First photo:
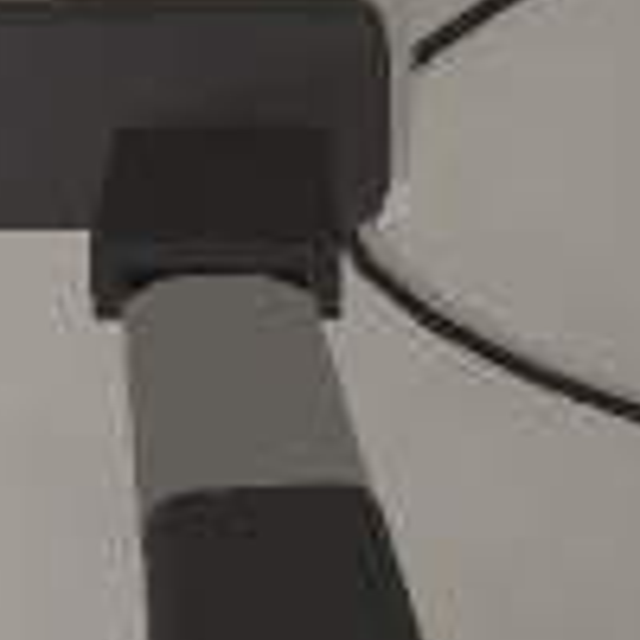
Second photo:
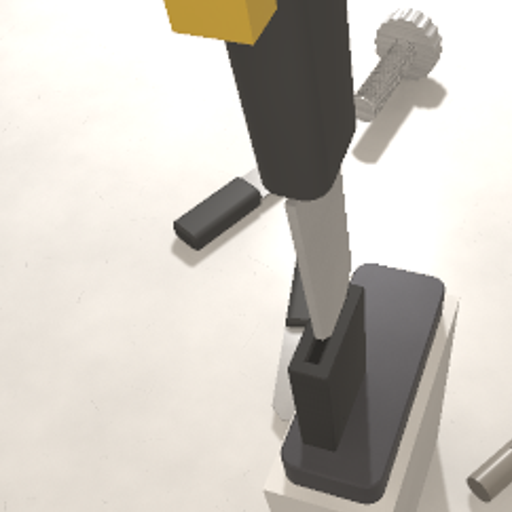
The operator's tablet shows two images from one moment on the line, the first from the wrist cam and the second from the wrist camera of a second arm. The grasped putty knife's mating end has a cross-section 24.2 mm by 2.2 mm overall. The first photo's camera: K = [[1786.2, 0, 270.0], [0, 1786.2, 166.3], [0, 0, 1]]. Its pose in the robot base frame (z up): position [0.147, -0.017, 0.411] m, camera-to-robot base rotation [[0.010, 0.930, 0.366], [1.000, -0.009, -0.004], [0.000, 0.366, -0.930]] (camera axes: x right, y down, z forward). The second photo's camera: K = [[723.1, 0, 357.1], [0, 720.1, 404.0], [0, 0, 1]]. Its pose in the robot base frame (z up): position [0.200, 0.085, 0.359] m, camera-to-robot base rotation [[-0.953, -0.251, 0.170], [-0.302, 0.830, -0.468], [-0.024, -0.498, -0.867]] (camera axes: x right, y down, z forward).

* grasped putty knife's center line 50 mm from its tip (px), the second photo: [316, 194]
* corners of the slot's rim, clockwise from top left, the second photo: [335, 292], [345, 294], [317, 363], [307, 360]
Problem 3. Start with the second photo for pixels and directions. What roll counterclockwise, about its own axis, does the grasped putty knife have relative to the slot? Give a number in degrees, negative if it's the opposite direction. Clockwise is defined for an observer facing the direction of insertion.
-1
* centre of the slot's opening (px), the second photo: [327, 326]
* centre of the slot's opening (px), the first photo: [216, 281]
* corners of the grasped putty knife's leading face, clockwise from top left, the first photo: [166, 277], [258, 273], [258, 281], [166, 285]
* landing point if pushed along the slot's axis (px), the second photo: [337, 328]
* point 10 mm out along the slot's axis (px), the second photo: [324, 304]
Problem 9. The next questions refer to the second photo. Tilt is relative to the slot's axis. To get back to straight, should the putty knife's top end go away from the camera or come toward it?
Away
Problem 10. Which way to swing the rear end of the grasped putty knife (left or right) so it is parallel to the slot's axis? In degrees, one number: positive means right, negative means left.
3
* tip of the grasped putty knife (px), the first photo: [212, 279]
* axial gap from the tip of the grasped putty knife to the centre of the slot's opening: 5.8 mm
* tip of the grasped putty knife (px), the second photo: [336, 316]
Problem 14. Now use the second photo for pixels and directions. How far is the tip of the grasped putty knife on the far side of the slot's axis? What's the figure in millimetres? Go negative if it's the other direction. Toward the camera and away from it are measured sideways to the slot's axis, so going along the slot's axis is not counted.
-1.0
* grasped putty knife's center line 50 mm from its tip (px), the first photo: [251, 480]
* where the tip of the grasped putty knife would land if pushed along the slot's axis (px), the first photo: [213, 260]
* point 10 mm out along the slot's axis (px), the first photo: [213, 314]
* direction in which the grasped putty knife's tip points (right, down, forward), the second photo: [0.06, 0.40, 0.91]
